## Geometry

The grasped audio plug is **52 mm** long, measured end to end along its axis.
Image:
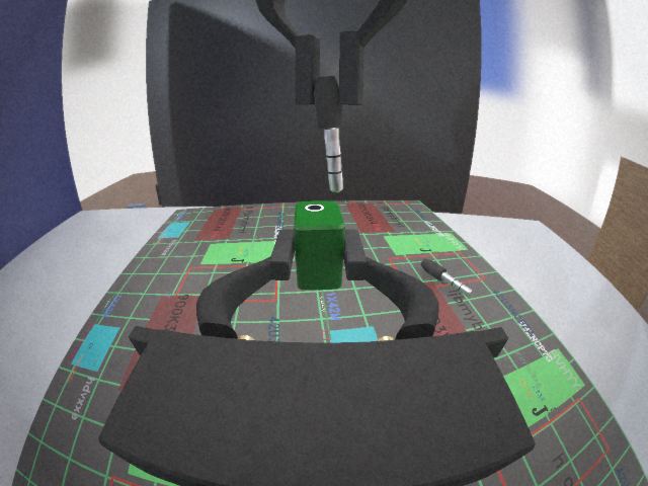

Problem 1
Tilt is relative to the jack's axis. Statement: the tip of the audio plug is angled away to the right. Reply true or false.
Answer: true
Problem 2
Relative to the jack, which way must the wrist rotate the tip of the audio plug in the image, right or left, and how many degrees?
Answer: Left, 6 degrees
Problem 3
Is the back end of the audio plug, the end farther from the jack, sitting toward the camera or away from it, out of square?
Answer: Toward the camera
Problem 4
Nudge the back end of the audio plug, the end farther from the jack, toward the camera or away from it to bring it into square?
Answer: Away from it
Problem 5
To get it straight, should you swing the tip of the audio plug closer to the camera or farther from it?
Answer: closer
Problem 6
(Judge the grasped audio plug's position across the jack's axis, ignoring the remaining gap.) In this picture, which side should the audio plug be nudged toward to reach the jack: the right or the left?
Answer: It should be nudged toward the left.
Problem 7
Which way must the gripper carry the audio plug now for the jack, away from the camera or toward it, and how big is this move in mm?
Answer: Away from the camera, 5 mm.
